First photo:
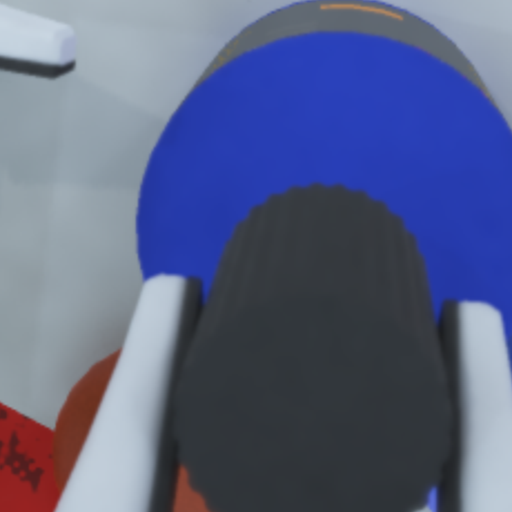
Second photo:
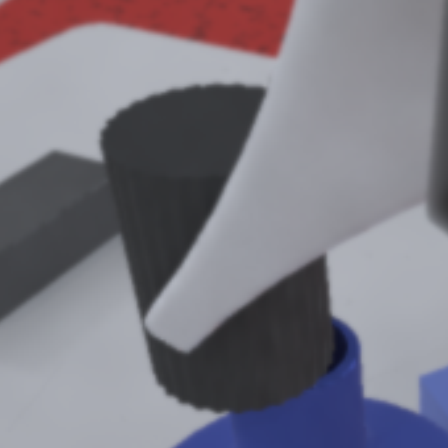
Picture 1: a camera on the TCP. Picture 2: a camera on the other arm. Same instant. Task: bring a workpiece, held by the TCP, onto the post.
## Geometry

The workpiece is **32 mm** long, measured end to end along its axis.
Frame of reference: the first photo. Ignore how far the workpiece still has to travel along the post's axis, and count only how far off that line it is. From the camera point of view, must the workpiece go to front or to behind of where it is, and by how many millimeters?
To behind, 5.8 mm

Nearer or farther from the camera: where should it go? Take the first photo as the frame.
farther

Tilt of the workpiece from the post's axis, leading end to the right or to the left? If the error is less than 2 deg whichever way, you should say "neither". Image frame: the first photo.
neither

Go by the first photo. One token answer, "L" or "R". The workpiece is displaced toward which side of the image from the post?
L

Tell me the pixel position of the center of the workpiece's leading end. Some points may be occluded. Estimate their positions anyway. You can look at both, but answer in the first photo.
(322, 284)

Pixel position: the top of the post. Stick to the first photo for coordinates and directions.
(331, 334)

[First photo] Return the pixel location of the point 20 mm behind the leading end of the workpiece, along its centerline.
(316, 364)

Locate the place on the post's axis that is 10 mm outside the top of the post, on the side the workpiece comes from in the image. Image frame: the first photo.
(329, 375)

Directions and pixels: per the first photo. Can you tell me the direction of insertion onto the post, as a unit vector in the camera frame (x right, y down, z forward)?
[0.06, -0.13, 0.99]

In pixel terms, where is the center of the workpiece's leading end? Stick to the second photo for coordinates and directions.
(244, 354)

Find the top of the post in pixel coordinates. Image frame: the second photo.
(290, 348)

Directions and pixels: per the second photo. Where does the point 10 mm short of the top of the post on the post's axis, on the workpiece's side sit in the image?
(283, 285)

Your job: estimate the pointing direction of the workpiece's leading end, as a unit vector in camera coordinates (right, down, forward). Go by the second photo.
[0.00, 0.77, 0.63]

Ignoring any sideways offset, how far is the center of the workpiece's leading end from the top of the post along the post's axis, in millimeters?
0.2 mm

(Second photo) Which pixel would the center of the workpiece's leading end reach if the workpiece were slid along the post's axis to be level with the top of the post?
(244, 354)

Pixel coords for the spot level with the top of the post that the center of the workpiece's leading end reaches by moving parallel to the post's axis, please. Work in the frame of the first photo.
(322, 283)
